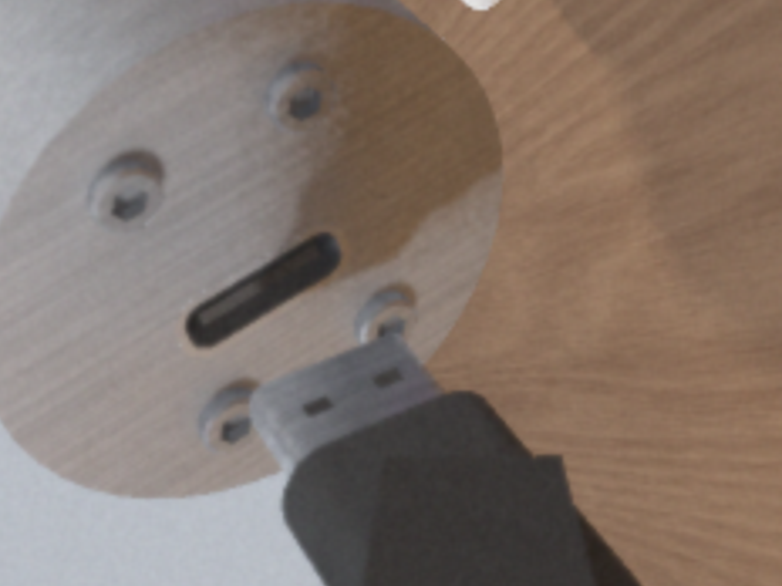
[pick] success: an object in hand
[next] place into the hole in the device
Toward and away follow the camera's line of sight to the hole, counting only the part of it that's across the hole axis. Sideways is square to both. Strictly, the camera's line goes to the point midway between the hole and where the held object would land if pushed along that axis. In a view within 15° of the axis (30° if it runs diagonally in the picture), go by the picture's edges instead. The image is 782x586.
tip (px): x=327, y=377
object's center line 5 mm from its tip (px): x=357, y=418
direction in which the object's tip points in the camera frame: [-0.51, -0.37, 0.78]
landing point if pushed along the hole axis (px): x=285, y=321
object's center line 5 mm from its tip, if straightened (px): x=357, y=418
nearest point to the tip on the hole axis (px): x=305, y=346

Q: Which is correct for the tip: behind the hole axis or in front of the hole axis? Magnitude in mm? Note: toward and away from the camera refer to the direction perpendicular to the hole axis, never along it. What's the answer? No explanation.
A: 4.1 mm behind

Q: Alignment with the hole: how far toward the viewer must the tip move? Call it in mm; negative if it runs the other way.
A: 4.1

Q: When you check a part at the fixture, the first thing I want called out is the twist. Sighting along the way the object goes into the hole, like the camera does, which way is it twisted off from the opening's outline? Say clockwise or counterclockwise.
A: clockwise

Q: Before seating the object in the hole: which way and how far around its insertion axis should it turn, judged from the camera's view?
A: counterclockwise 15°

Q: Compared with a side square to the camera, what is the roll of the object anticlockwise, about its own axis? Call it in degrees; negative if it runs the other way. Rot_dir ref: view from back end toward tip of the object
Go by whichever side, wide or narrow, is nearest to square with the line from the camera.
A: -24
